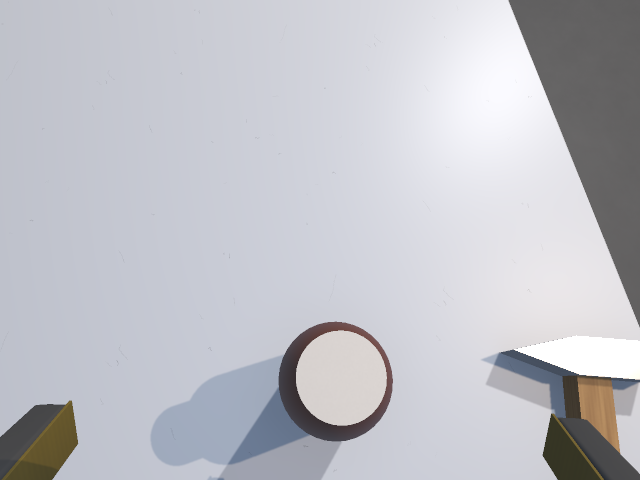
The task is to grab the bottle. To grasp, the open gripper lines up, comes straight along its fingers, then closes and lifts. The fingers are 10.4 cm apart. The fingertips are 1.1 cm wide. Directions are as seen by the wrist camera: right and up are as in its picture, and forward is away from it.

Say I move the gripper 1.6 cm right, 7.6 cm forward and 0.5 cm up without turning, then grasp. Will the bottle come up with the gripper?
Yes.

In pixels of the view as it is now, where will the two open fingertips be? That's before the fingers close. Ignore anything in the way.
(223, 329) and (489, 336)
